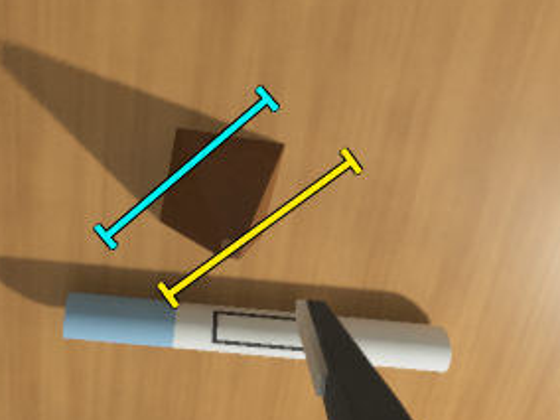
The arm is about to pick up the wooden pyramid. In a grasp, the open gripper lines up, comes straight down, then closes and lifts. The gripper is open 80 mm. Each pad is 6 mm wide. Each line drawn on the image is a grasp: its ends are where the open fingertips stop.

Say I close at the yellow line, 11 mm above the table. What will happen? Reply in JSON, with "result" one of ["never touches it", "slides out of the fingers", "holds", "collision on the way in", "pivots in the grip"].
{"result": "slides out of the fingers"}
